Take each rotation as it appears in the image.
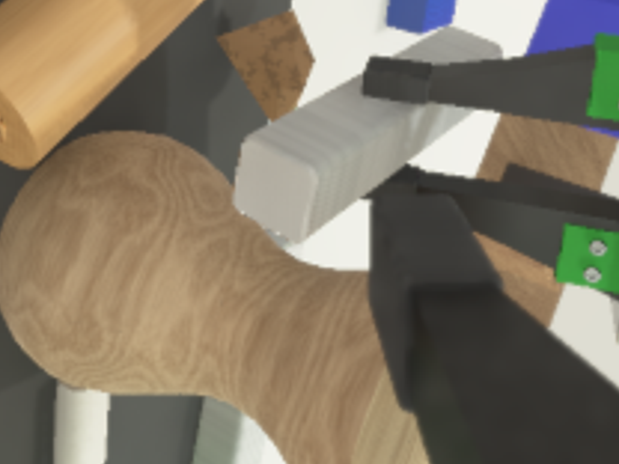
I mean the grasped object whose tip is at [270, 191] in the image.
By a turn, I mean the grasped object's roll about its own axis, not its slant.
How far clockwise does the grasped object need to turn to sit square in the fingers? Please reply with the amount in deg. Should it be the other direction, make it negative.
-6.8
